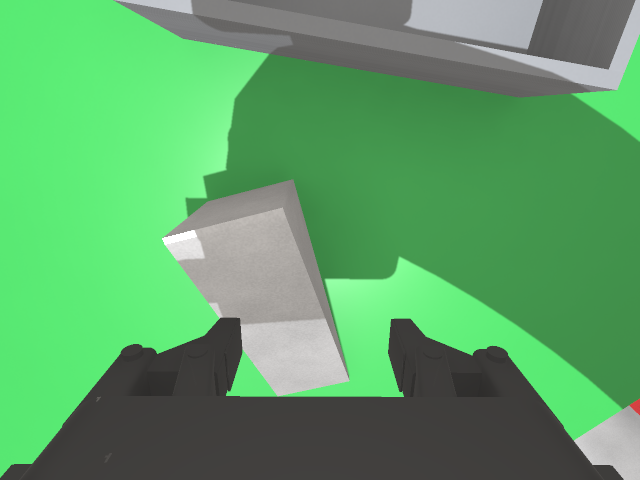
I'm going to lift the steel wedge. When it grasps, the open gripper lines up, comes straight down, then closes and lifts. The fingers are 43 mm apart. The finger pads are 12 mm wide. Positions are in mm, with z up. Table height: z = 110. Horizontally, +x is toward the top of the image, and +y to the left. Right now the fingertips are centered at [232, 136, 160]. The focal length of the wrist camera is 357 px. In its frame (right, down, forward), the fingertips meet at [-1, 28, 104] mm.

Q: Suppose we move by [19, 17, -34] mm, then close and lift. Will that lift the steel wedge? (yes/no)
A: no

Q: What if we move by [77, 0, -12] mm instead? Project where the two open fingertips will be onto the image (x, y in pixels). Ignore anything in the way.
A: [228, 42] and [400, 45]

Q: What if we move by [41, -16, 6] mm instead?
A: [290, 201] and [472, 203]

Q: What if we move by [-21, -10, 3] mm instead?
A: [276, 398] and [418, 398]

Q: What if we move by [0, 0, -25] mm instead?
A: [255, 294] and [376, 294]
